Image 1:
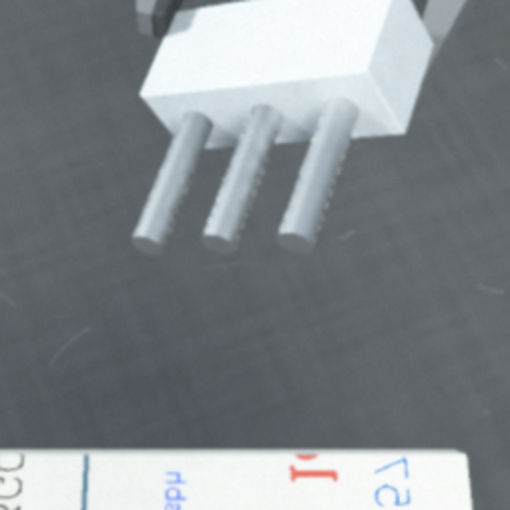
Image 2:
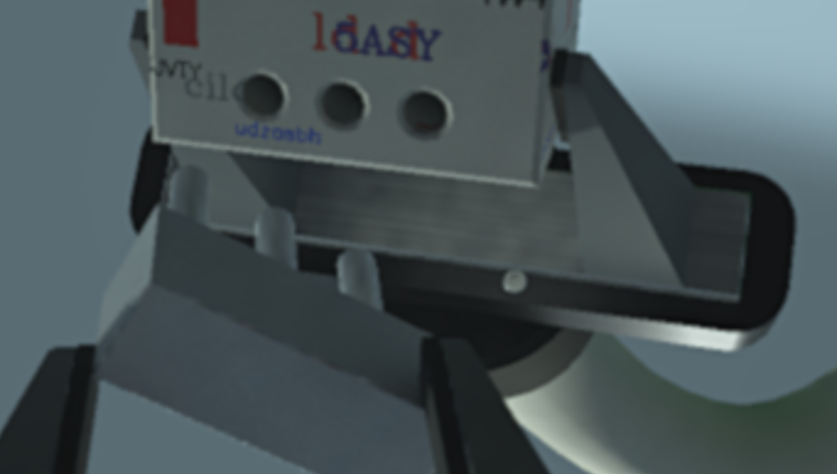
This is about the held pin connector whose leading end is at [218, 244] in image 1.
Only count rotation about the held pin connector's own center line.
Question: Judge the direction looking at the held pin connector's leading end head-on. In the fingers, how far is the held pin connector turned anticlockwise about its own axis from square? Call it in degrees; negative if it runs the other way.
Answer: 30

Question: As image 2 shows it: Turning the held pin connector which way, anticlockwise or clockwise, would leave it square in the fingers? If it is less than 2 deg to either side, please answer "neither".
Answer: anticlockwise

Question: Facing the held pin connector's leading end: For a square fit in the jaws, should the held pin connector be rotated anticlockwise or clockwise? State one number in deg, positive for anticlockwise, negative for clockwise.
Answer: -30
